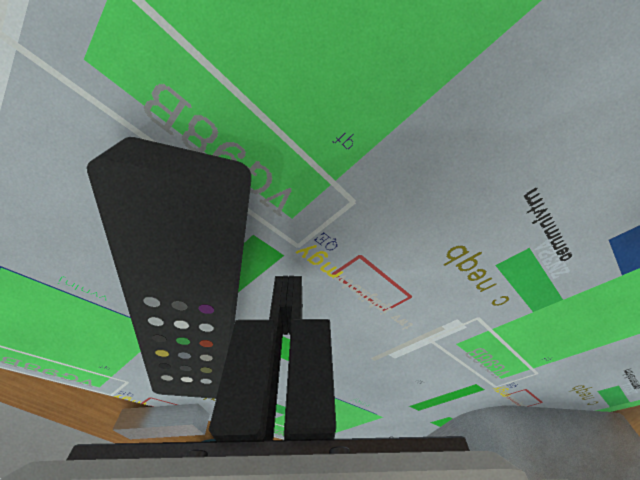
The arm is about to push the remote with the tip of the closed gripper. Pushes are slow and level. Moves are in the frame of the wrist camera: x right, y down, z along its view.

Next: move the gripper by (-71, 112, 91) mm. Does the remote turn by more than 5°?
No.
